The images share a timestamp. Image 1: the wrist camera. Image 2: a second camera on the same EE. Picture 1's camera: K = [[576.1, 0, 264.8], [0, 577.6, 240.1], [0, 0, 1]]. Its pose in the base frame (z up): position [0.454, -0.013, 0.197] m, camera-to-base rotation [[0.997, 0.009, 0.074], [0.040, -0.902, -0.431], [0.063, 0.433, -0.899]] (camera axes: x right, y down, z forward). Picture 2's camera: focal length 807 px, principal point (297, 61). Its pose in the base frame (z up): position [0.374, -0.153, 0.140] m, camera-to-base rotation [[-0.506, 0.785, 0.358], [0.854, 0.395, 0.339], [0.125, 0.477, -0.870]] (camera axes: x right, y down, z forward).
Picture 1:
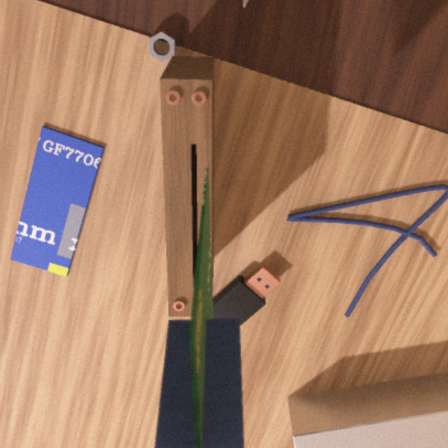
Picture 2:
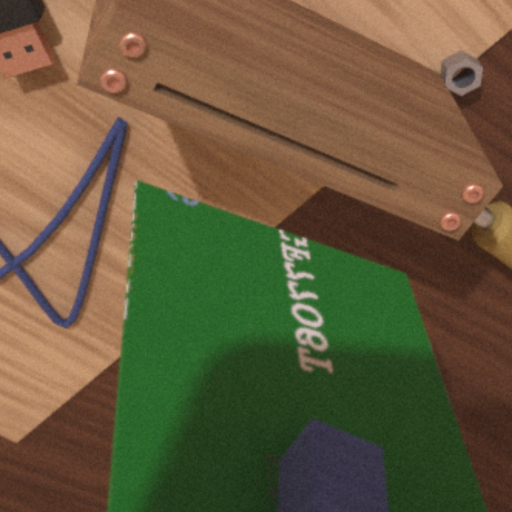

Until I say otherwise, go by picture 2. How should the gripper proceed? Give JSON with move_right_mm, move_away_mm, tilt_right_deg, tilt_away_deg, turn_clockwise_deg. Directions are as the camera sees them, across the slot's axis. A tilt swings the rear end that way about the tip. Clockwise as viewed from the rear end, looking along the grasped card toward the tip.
{"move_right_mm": 3.7, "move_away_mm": -4.4, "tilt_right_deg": 0, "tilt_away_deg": 0, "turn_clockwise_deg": 2}
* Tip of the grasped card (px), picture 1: (209, 247)
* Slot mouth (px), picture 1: (194, 220)
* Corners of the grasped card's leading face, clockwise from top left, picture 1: (205, 170), (208, 170), (213, 314), (210, 314)
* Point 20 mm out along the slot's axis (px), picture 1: (191, 245)
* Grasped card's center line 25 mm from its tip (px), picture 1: (207, 286)
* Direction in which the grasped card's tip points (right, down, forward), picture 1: [-0.06, -0.43, 0.90]
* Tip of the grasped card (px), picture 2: (278, 230)
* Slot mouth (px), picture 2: (282, 140)
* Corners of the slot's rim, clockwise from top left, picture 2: (159, 83), (397, 183), (392, 190), (154, 91)
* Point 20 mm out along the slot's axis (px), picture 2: (295, 204)
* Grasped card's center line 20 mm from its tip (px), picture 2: (292, 315)
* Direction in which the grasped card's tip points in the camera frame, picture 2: [-0.12, -0.48, 0.87]
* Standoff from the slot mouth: 21.0 mm
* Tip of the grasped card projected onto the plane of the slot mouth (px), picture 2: (267, 161)
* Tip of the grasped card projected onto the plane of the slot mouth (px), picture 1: (211, 220)

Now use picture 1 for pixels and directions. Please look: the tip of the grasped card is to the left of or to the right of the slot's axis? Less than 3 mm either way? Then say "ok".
Right

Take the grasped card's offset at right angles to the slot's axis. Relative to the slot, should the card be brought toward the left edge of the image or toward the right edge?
It should be brought toward the left edge.
